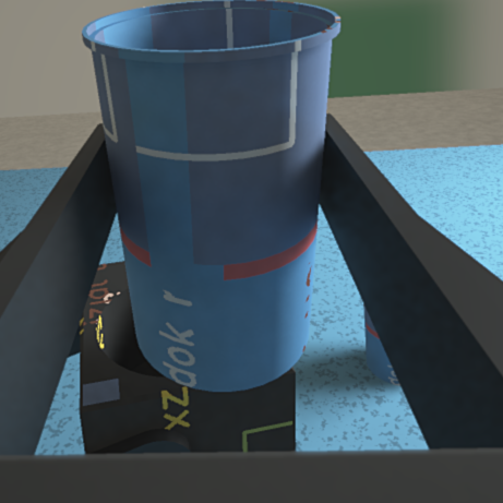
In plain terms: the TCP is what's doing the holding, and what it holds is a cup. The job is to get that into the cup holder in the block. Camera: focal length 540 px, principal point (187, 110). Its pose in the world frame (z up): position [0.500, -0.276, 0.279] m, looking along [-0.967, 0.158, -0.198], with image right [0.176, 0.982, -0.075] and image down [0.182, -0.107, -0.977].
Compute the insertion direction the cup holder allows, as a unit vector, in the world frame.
[-0.08, -0.01, -1.00]

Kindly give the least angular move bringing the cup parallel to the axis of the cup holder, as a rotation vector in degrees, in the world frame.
[-1, -4, 0]

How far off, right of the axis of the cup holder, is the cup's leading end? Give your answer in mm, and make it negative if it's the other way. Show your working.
Tip at (221, 320), cup holder at (175, 318)
Gap along the axis ≈ 13.0 mm
Pushed straight in, it lands at (223, 359)
Its miss has a component of 45.7 px right
Scale that way ≈ 3.31 px/mm
Offset = 45.7 / 3.31 = 13.8 mm
Final answer: 13.8

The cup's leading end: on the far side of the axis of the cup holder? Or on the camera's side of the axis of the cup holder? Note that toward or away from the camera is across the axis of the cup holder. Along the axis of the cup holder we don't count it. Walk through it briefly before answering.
Tip at (221, 320), cup holder at (175, 318)
Gap along the axis ≈ 13.0 mm
Pushed straight in, it lands at (223, 359)
Its miss has a component of 43.1 px towards the camera
Scale that way ≈ 2.24 px/mm
Offset = 43.1 / 2.24 = 19.2 mm
Final answer: camera's side

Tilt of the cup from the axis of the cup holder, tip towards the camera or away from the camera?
away

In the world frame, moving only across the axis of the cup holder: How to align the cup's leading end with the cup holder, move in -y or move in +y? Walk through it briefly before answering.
Move right ≈ -13.8 mm, along [0.16, 0.99, -0.02]
Move away from the camera ≈ 19.2 mm, along [-0.98, 0.16, 0.08]
y: -13.8 × 0.99 + 19.2 × 0.16 = -10.6 mm
Final answer: -y
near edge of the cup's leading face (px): (230, 391)
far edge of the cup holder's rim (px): (175, 275)
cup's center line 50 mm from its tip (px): (215, 157)
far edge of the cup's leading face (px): (215, 267)
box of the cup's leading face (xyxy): [136, 267, 309, 391]
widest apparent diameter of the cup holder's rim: 157 px
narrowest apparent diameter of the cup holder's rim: 101 px
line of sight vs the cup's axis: 48°
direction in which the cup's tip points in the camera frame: [0.05, 0.94, 0.35]
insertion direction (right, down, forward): [0.06, 0.96, 0.27]
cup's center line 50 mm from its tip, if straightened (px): (214, 151)
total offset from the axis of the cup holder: 23.7 mm
